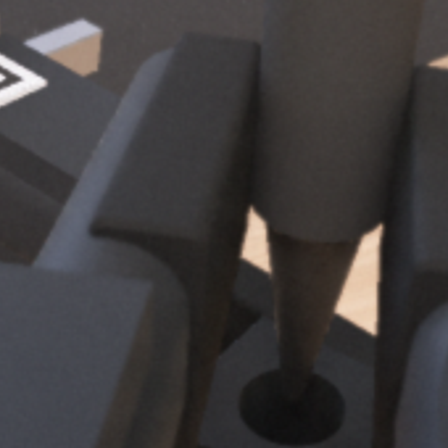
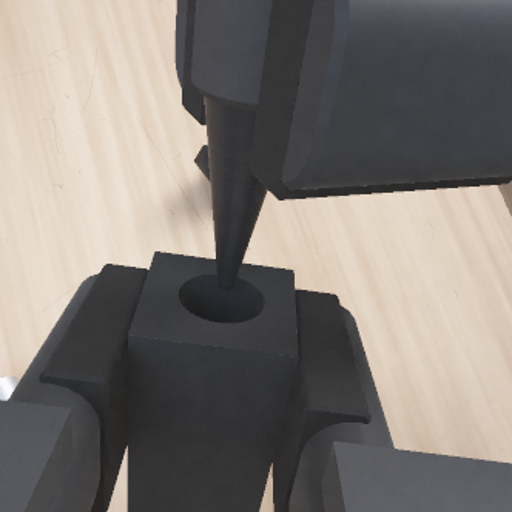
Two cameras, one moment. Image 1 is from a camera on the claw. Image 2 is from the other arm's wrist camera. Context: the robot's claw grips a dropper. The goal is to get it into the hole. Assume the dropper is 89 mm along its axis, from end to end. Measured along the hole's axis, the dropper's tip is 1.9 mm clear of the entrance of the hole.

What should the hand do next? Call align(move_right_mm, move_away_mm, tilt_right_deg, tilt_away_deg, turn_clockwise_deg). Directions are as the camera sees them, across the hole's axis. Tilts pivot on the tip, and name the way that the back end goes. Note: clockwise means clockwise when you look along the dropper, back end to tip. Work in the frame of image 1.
align(0.2, 0.3, 0, 0, 0)
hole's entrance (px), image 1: (292, 405)
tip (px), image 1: (292, 395)
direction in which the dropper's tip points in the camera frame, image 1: [-0.13, 0.83, 0.54]
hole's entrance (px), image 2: (222, 297)
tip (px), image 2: (225, 287)
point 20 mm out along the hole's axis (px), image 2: (238, 169)
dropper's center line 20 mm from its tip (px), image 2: (243, 154)
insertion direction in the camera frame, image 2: [-0.12, 0.75, 0.65]
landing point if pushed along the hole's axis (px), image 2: (224, 297)
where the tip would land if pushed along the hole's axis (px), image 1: (290, 407)
